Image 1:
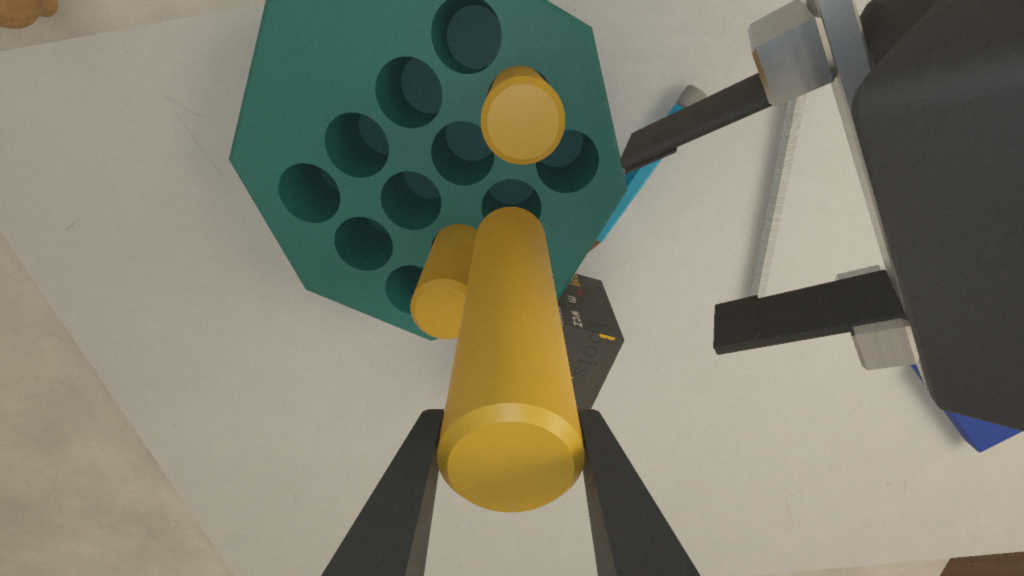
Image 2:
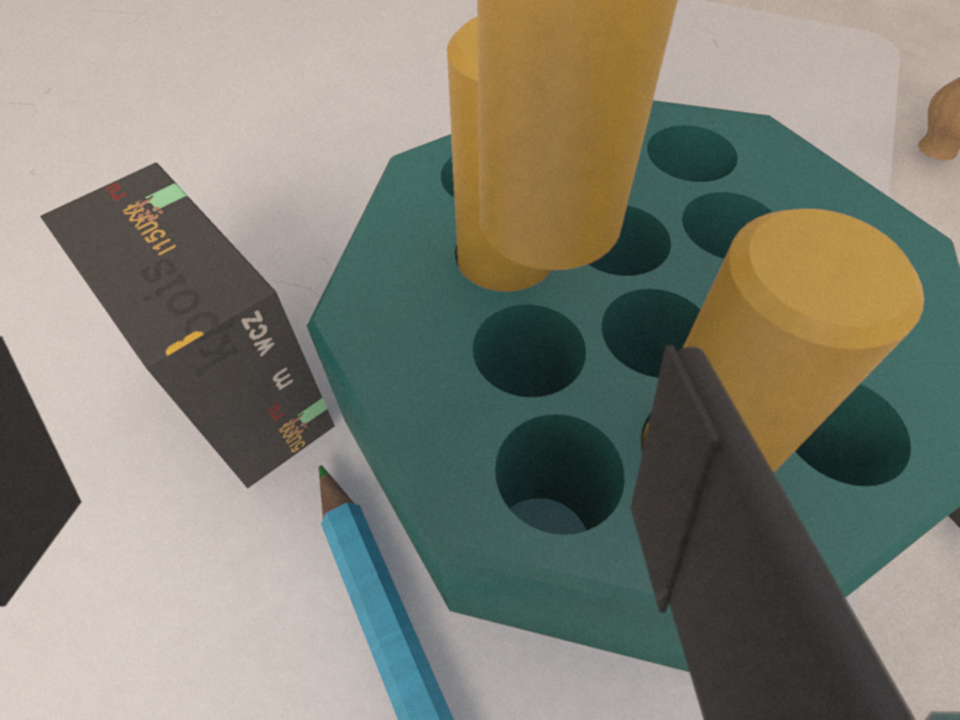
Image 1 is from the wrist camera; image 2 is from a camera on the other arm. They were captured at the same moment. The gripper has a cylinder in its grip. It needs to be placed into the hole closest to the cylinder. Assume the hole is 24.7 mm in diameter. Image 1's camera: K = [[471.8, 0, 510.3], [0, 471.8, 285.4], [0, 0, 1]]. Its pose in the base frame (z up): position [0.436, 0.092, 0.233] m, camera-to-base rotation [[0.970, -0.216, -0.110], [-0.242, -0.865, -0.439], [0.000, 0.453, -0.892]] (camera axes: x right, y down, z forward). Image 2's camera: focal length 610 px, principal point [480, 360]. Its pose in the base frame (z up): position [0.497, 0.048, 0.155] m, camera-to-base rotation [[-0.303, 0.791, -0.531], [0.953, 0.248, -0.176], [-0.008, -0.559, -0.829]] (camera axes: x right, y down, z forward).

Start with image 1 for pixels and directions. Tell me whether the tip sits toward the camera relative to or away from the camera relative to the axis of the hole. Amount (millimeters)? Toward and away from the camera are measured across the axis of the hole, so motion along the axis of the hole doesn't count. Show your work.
Image 1: tip at [510, 238], hole at [511, 208]
Image 2: tip at [549, 225], hole at [529, 348]
Let g be the gap along the axis, d the offset away from image 1's camera, and s the offset to the right in image 1
s ≈ -0.2 mm
In image 1 it looks 9.8 mm out along the axis: 0.3 g + 0.95 d = 9.8
In image 2 it looks 20.7 mm out along the axis: 0.58 g + 0.33 d - 0.74 s = 20.7
Solving: g = 36.0 mm, d = -1.1 mm
Answer: 1.1 mm toward
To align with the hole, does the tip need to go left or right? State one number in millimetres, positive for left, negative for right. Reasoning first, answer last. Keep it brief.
Tip at [510, 238], hole at [511, 208]
Gap along the axis ≈ 36.3 mm
Pushed straight in, it lands at [510, 205]
Its miss has a component of 0.5 px left
Scale that way ≈ 2.45 px/mm
Offset = 0.5 / 2.45 = 0.2 mm
Answer: -0.2
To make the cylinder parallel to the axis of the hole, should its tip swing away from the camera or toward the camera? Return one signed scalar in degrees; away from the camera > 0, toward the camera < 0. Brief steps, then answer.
Tip at [510, 238]
50 mm back along its center line: [510, 312]
If it were straight, that would be at [510, 312]
The difference has a component of 0.0 px away from the camera
At about 3.54 px/mm, that's 0.0 / 3.54 = 0.0 mm
Its tail end leans asin(0.0 / 50) = 0° that way
Answer: 0
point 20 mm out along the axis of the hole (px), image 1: [511, 225]
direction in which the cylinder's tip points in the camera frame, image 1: [0.00, -0.45, 0.89]
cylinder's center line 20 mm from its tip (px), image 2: [561, 119]
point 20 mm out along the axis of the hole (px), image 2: [535, 287]
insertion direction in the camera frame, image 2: [0.01, 0.56, 0.83]
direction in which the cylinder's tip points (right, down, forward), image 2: [0.01, 0.56, 0.83]
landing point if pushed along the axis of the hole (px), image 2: [534, 350]
